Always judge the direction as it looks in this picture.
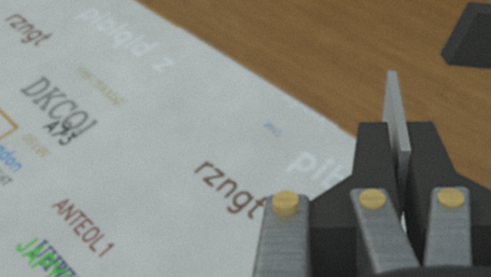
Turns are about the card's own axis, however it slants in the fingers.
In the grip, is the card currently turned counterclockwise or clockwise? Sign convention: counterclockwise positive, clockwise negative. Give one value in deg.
-4
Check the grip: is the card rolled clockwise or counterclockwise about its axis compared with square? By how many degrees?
Clockwise, 4°
